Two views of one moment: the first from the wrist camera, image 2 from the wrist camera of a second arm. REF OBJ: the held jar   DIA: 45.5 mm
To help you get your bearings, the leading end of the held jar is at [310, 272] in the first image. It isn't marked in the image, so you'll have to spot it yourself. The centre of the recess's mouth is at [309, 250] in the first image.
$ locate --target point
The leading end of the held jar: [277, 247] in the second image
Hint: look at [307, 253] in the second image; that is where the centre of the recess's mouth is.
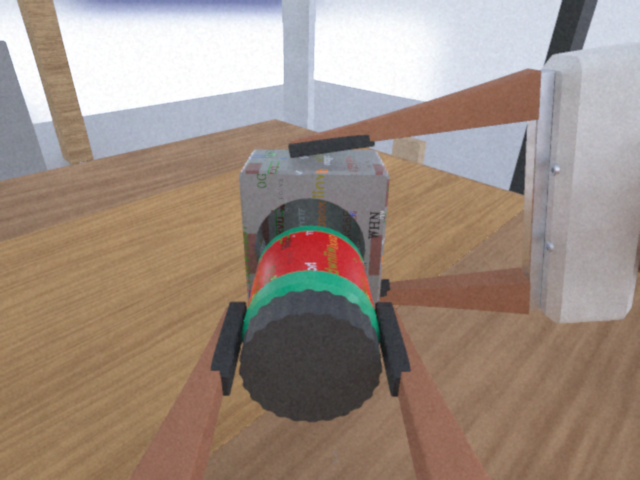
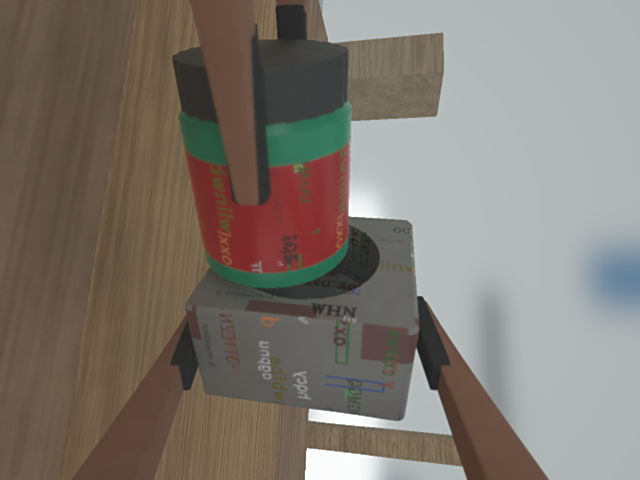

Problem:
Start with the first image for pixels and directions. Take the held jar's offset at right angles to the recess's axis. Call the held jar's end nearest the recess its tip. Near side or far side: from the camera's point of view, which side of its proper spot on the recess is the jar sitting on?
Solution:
Far side
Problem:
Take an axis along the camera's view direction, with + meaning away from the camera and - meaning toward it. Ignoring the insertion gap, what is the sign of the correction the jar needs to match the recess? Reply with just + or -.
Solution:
-
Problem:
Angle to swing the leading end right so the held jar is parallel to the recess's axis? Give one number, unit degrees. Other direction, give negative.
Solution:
1
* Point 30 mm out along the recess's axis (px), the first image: [307, 288]
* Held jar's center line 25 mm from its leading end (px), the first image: [310, 306]
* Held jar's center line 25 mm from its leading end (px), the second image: [271, 176]
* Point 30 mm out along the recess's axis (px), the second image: [305, 165]
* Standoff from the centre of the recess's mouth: 1.5 mm
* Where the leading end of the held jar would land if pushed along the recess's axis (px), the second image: [277, 251]
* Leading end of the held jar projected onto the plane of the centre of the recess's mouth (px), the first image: [311, 270]
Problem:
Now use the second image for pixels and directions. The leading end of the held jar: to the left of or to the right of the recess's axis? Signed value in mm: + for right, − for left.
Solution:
-9.6
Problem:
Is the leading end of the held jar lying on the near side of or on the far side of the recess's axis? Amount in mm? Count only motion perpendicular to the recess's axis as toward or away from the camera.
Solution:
Far side, 1.7 mm
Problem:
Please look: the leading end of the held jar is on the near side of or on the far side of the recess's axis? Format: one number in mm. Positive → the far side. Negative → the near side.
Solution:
1.7
